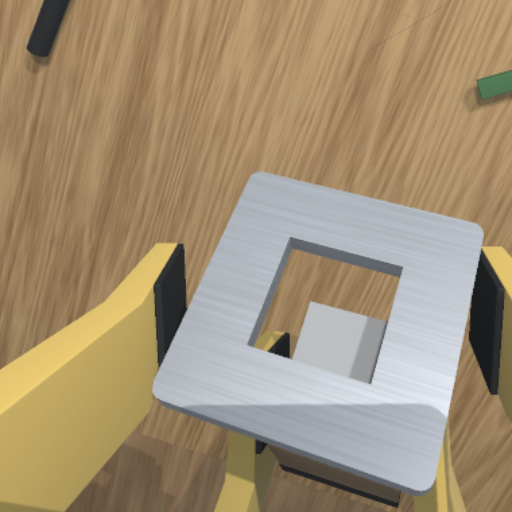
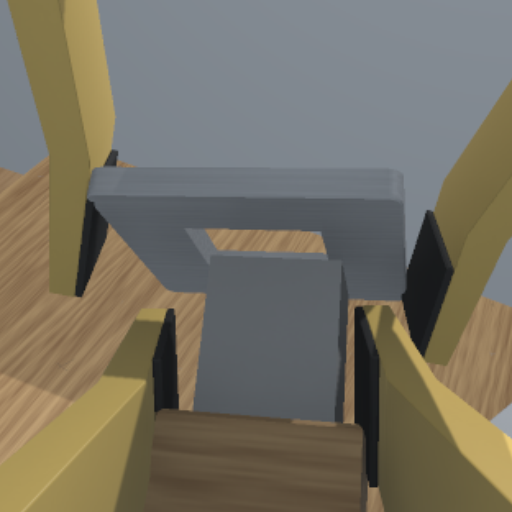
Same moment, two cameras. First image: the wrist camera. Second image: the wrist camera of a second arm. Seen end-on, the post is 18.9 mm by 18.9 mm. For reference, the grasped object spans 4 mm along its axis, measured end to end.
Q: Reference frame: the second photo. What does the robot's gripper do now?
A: Swing the grasped object's back end 2.7 degrees toward the viewer, pivoting on its leading end. Shift the grasped object 0.35 cm to the right and 0.66 cm toward the viewer. Then guide it straight on.

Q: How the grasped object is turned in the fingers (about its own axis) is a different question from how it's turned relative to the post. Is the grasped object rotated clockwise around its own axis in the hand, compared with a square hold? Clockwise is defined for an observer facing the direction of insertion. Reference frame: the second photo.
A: yes
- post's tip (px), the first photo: (346, 364)
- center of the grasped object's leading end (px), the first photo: (328, 315)
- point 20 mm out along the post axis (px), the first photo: (340, 324)
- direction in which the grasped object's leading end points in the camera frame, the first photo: [0.07, 0.62, 0.78]
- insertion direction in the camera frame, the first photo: [0.08, 0.58, 0.81]
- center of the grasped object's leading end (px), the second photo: (262, 254)
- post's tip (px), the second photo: (283, 276)
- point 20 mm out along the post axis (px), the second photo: (292, 157)
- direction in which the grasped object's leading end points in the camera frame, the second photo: [-0.10, 0.89, -0.45]
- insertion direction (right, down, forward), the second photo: [-0.10, 0.91, -0.41]
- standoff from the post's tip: 0.52 cm
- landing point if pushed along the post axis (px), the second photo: (260, 285)
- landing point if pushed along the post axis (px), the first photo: (330, 325)
